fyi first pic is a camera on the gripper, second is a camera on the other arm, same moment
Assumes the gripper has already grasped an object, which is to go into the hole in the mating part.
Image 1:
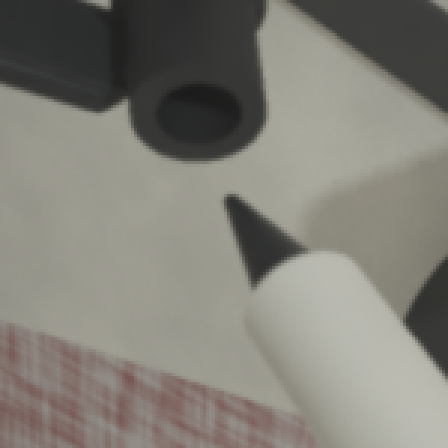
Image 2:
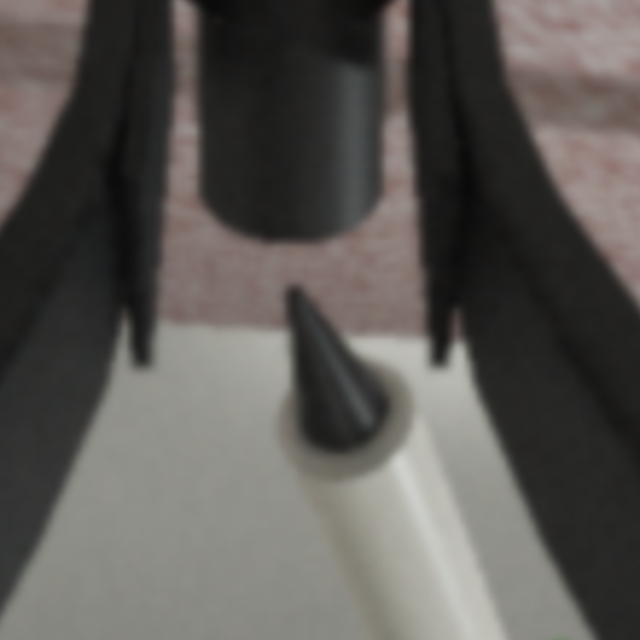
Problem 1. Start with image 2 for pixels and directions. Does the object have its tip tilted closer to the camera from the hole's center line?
yes
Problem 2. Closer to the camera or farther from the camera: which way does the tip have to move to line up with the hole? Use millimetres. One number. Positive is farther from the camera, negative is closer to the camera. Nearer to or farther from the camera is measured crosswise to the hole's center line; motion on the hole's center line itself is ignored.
-2.2
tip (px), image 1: (230, 200)
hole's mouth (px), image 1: (199, 114)
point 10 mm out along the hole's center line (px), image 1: (205, 183)
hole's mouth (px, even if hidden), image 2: (290, 184)
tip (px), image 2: (293, 292)
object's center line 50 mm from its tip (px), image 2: (431, 625)
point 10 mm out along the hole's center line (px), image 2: (290, 297)
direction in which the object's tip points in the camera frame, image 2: [-0.24, -0.74, -0.63]
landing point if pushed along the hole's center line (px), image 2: (293, 164)
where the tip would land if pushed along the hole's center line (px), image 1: (222, 119)
